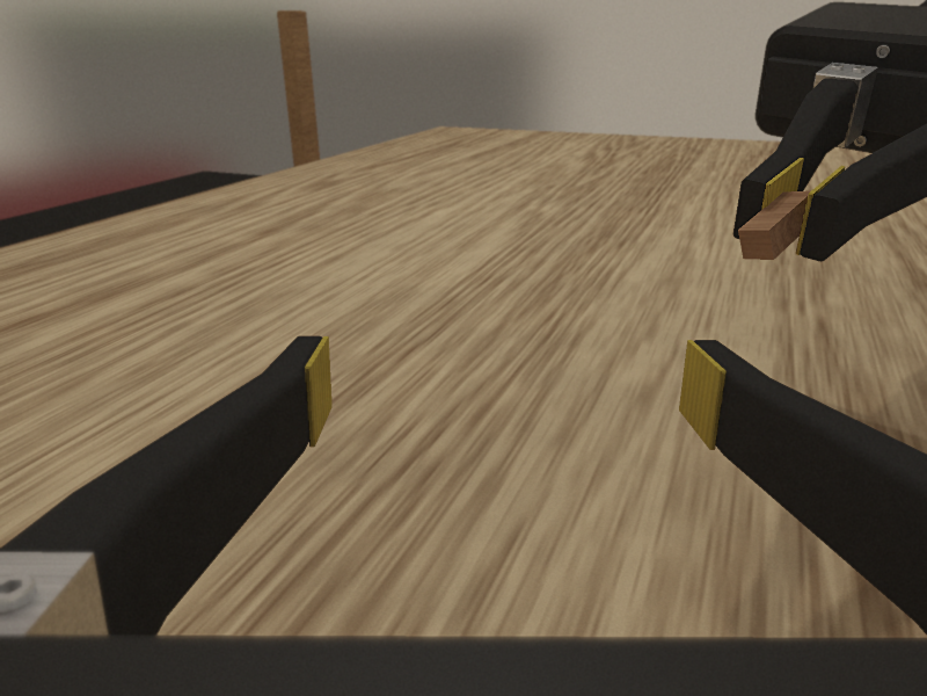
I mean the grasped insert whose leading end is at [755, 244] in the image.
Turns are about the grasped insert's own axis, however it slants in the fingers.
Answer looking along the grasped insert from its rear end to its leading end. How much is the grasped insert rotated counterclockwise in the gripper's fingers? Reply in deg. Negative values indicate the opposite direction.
-17
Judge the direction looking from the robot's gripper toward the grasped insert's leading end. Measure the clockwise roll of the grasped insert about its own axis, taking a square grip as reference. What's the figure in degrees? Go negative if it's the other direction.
17
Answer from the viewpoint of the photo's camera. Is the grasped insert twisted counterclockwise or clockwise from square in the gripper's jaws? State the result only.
counterclockwise
